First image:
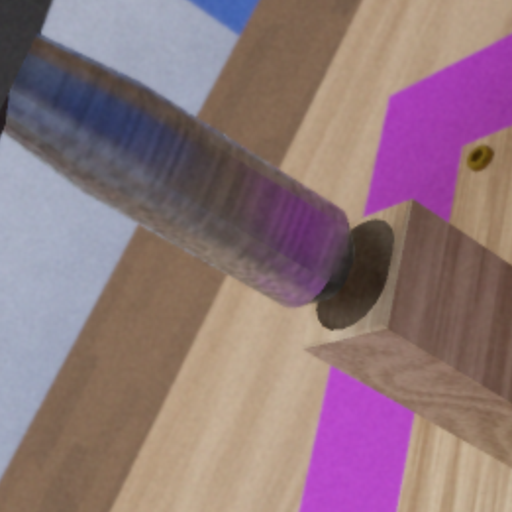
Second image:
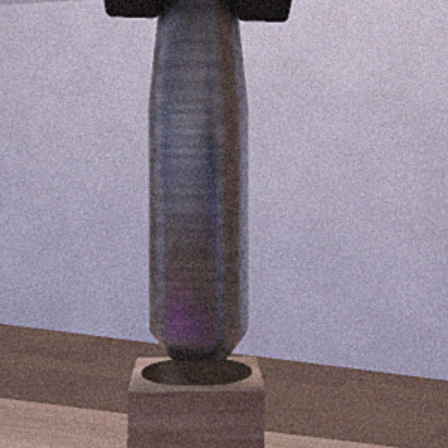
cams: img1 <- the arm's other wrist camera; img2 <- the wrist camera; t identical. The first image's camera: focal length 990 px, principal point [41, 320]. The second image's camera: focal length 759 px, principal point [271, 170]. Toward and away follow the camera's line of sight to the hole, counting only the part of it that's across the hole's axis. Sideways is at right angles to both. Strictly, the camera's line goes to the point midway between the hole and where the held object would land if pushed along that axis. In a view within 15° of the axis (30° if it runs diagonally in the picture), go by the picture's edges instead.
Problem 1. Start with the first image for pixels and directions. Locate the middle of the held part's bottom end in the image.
[333, 270]
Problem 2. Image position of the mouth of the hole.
[354, 274]
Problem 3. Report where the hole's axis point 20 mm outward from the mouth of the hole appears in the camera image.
[237, 202]
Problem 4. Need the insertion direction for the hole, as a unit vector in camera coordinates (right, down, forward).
[0.83, 0.43, 0.35]
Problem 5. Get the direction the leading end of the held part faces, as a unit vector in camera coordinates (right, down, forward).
[0.83, 0.42, 0.36]
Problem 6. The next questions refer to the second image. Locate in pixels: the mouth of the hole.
[197, 371]
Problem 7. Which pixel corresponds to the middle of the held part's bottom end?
[199, 355]
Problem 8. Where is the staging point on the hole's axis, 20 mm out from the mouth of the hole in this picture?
[198, 235]
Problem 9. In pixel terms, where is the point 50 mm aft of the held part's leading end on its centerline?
[198, 15]
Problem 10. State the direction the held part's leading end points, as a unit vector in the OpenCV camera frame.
[0.00, 1.00, 0.06]
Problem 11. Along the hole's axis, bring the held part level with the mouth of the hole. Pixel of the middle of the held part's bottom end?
[199, 366]
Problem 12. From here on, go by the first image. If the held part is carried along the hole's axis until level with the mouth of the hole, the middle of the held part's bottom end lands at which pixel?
[343, 276]
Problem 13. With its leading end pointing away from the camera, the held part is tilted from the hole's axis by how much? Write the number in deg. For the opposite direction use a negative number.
1
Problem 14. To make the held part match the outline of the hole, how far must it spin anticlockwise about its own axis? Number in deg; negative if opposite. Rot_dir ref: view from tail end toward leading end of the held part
13
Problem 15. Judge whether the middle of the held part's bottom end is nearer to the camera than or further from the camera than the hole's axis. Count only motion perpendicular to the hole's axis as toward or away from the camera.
further
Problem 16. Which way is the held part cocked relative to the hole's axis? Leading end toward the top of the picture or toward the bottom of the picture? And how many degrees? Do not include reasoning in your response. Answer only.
up, 1°
